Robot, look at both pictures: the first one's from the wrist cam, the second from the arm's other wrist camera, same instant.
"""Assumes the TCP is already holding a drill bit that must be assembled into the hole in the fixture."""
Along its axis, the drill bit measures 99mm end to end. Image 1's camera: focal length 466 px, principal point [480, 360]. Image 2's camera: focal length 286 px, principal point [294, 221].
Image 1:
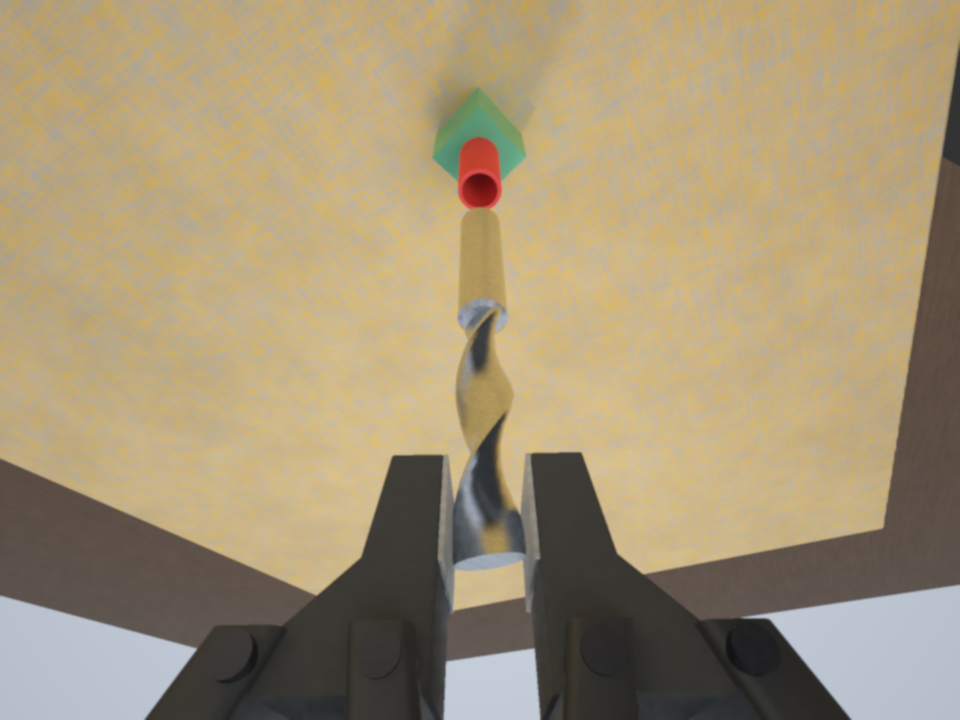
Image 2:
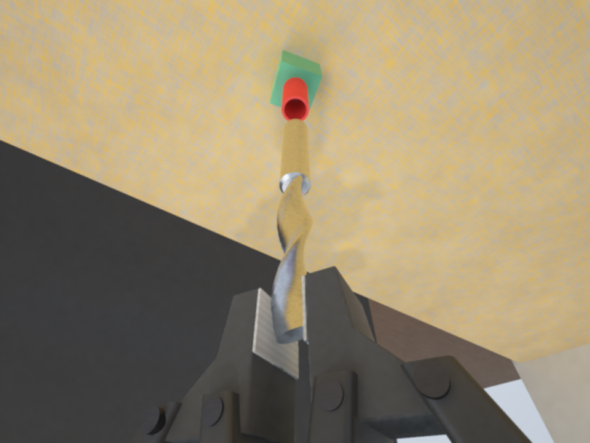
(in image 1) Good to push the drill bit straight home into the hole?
Yes. It's lined up and straight, so slide it straight in.
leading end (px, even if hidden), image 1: [480, 223]
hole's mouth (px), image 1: [479, 190]
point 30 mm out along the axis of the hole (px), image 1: [480, 238]
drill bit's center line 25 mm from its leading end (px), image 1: [481, 272]
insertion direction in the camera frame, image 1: [-0.01, -0.71, 0.71]
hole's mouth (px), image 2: [295, 109]
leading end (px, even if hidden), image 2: [295, 129]
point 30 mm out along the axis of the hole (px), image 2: [295, 138]
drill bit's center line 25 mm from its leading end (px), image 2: [295, 158]
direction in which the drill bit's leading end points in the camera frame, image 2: [0.00, -0.70, 0.71]
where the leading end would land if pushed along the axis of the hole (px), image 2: [295, 110]
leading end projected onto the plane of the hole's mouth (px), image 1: [479, 190]
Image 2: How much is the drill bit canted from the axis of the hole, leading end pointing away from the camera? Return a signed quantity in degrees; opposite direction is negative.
0
